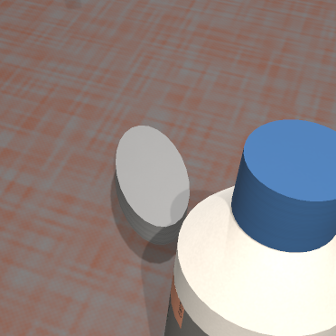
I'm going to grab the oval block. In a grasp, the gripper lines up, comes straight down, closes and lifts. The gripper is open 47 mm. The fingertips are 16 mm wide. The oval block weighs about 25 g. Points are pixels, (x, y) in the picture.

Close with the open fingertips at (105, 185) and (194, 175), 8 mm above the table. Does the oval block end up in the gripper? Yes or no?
Yes
